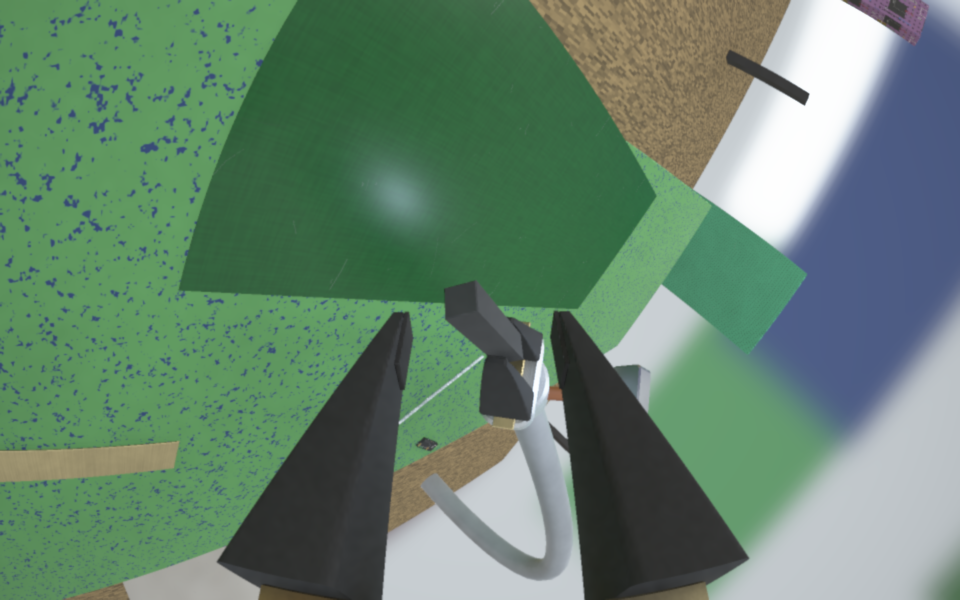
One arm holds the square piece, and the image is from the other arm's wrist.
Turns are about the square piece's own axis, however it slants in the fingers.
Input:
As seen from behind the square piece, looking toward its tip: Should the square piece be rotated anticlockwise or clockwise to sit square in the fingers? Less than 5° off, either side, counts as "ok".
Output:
Anticlockwise
